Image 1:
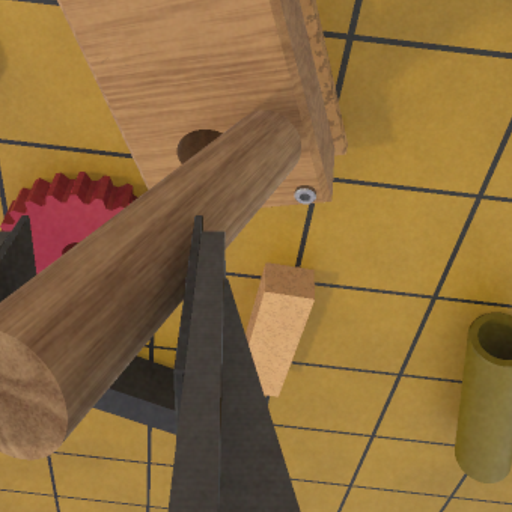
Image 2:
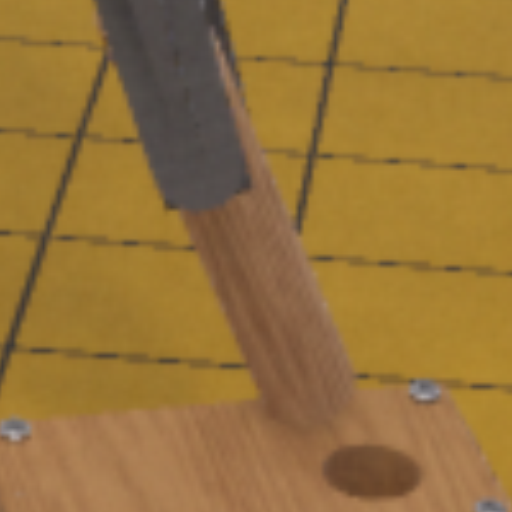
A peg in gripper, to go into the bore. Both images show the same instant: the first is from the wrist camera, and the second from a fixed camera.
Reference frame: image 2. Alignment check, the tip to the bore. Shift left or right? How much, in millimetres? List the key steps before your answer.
Tip at [310, 390], bore at [371, 471]
Gap along the axis ≈ 5.8 mm
Pushed straight in, it lands at [308, 420]
Its miss has a component of 68.2 px left
Scale that way ≈ 6.15 px/mm
Offset = 68.2 / 6.15 = 11.1 mm
Answer: right, 11.1 mm
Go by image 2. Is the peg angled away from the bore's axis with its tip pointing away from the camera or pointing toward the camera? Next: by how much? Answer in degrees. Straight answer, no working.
away, 15 degrees
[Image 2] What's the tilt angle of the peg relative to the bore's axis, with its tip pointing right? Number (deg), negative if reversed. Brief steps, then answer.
Tip at [310, 390]
30 mm back along its center line: [256, 265]
If it were straight, that would be at [323, 232]
The difference has a component of 63.6 px left
At about 6.29 px/mm, that's 63.6 / 6.29 = 10.1 mm
Its back end leans asin(10.1 / 30) = 20° that way, so its tip points right
Answer: 20
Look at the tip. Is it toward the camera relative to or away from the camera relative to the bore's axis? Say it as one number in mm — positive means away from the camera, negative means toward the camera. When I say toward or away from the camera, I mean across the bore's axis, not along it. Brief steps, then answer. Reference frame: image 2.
Image 2: tip at [310, 390], bore at [371, 471]
Image 1: tip at [267, 144], bore at [210, 155]
Let g be the gap along the axis, d the offset away from image 2's camera, and s the offset to the right in image 2
s ≈ -11.1 mm
In image 2 it looks 12.2 mm out along the axis: 0.83 g + 0.55 d + 0.01 s = 12.2
In image 1 it looks 11.5 mm across the axis (right is positive): 0.99 d + 0.17 s = 11.5
Solving: g = 5.9 mm, d = 13.5 mm
Answer: 13.5
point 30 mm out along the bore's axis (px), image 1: [183, 252]
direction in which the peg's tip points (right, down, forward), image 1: [0.35, -0.27, 0.90]
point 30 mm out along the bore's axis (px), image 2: [386, 313]
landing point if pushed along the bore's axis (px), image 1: [269, 128]
